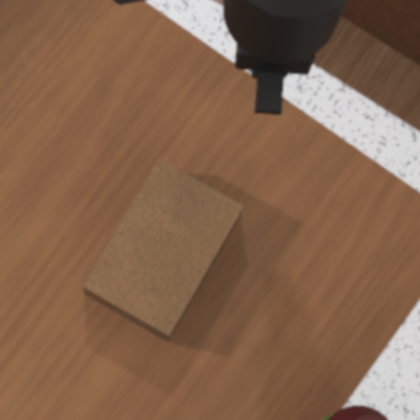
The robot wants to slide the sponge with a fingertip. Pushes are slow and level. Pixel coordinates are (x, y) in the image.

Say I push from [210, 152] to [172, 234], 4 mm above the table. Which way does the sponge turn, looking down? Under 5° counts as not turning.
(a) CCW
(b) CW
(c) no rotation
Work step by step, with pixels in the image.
In the image, it goes mostly down.
The center of mass is at [163, 250].
The push's line passes through the center of mass.
Pushing down, through the center of mass, slides it with almost no turn.
Answer: c
